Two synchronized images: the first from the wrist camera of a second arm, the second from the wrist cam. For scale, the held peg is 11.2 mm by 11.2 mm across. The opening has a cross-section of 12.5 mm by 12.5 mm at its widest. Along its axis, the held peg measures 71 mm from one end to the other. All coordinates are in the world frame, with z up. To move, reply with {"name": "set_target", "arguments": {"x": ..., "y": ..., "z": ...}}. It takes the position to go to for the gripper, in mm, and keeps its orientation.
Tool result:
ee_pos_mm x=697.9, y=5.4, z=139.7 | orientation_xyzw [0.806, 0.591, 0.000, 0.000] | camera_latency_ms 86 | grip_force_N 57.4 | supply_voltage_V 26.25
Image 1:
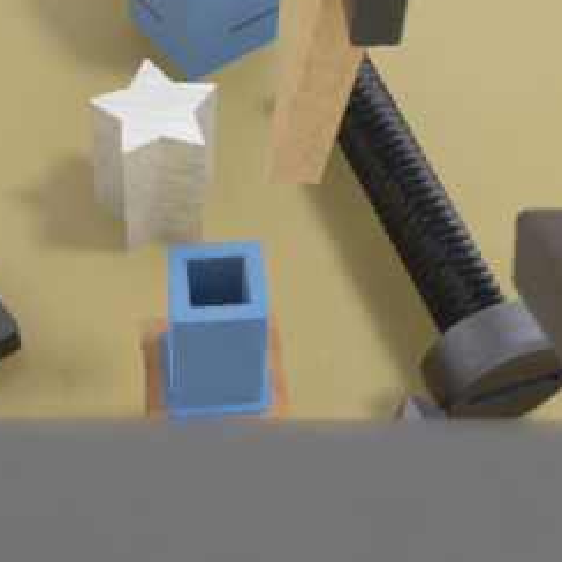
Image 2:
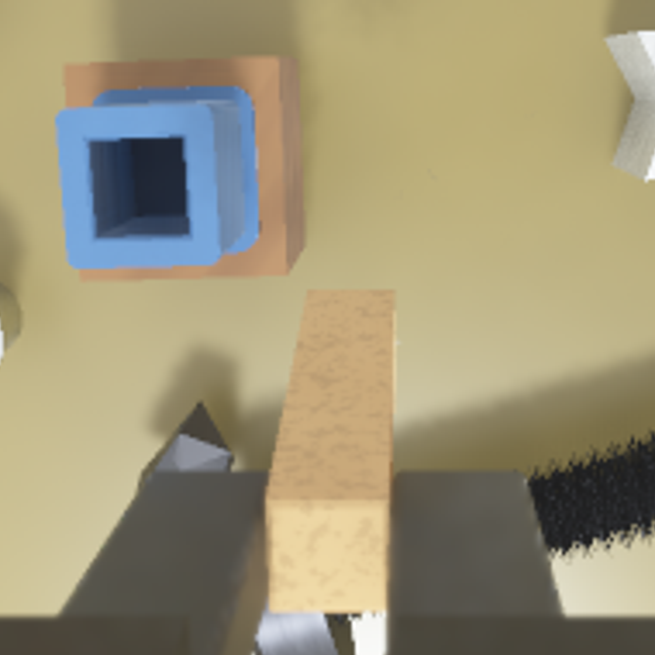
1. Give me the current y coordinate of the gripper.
5.4 mm

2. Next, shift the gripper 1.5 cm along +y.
{"name": "set_target", "arguments": {"x": 697.9, "y": 20.4, "z": 139.7}}
